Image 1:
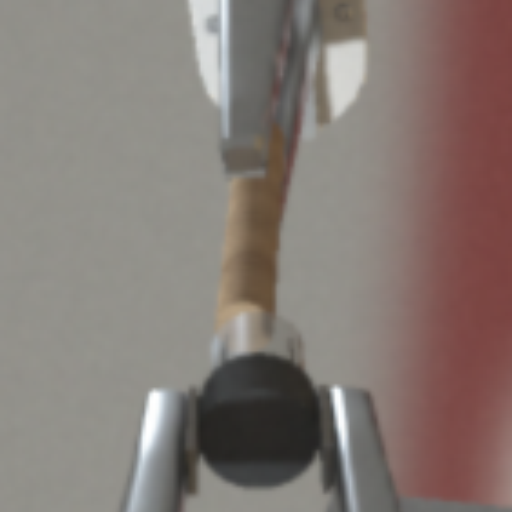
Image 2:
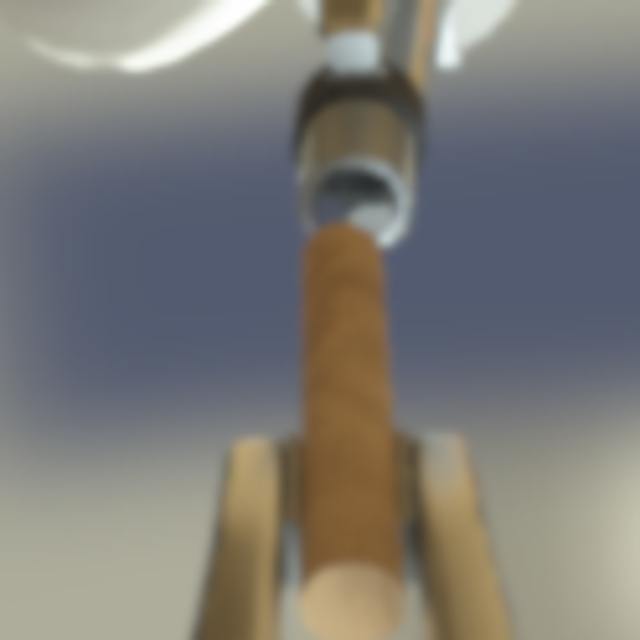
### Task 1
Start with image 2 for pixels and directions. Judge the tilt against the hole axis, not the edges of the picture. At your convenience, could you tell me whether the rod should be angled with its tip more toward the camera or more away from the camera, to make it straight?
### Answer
Toward

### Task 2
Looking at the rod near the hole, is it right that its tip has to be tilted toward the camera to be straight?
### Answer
Yes

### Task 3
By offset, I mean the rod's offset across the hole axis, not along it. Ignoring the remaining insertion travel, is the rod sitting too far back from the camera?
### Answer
Yes.

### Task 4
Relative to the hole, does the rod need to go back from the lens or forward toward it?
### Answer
Forward toward the lens, 2 mm.

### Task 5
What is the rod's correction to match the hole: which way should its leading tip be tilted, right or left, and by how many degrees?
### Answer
Right, 3 degrees

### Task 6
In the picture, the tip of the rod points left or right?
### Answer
left
